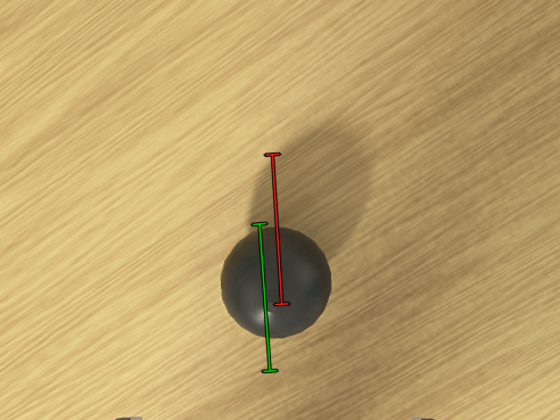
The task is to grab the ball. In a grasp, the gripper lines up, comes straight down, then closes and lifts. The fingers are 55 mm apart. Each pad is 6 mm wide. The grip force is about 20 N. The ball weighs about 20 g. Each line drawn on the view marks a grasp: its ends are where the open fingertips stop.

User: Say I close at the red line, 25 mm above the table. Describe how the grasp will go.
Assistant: A finger hits the ball on the way in.
